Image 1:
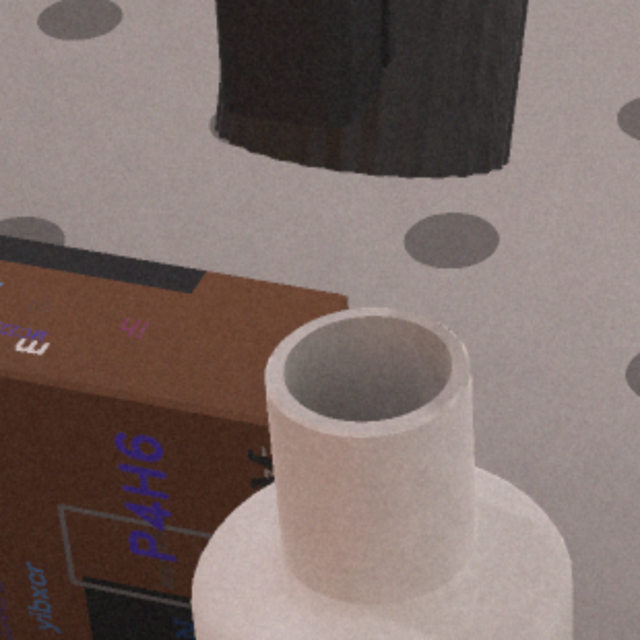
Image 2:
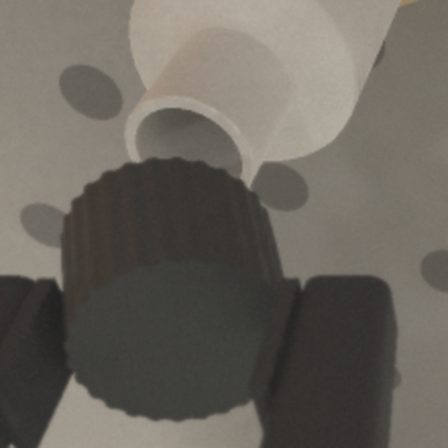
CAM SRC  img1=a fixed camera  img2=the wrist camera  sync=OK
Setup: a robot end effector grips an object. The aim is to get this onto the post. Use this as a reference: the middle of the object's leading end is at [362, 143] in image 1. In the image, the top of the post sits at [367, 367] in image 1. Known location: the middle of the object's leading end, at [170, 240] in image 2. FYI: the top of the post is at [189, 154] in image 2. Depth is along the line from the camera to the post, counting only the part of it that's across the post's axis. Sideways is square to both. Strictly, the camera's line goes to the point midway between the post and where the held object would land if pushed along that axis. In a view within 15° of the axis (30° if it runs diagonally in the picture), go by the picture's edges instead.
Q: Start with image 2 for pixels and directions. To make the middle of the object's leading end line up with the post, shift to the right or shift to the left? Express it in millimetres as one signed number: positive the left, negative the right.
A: 2.9
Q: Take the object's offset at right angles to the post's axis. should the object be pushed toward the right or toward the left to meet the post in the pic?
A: toward the left
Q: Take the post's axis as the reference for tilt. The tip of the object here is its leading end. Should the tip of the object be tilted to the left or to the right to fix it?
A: The tip should be tilted to the right.
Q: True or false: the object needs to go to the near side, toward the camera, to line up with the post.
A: False
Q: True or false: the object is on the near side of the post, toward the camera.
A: True
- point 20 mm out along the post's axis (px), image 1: [352, 147]
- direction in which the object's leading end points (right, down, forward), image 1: [-0.13, 0.97, 0.23]
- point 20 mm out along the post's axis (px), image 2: [126, 258]
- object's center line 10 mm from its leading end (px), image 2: [179, 300]
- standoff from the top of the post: 17.5 mm
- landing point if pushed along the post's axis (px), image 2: [221, 151]
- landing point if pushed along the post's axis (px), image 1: [375, 333]
